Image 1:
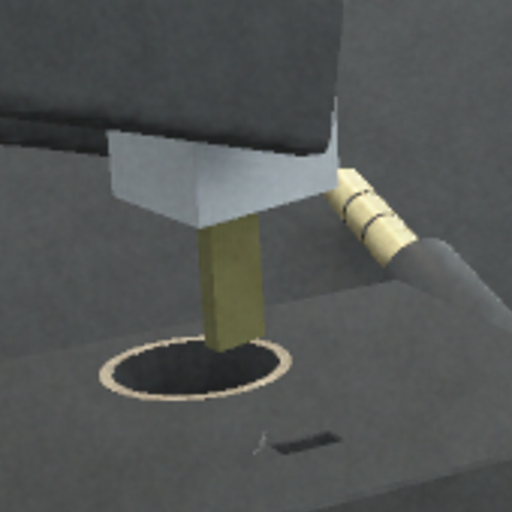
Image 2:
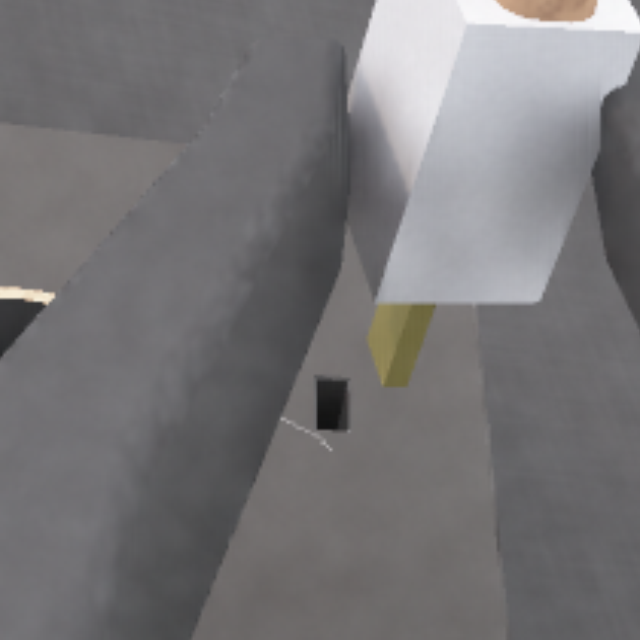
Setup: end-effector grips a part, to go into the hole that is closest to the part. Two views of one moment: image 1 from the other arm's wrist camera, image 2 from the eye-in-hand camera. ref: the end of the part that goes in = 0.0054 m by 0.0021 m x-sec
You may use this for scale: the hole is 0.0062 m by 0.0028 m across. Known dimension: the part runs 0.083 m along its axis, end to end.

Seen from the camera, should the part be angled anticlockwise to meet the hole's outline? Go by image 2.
No

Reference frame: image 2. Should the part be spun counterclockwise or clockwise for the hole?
Clockwise

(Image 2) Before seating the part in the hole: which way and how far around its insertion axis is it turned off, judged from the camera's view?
counterclockwise 12.5°

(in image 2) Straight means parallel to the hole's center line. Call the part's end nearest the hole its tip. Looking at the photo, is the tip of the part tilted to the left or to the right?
To the left.

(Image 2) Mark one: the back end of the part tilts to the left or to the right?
right

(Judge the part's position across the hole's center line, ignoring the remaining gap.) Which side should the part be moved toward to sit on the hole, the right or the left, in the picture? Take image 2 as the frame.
left

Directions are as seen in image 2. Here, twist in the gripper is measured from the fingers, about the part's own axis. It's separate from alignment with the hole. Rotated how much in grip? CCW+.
+15.3°

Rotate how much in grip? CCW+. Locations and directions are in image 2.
-15.3°

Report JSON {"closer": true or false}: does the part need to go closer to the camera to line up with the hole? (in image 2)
{"closer": false}
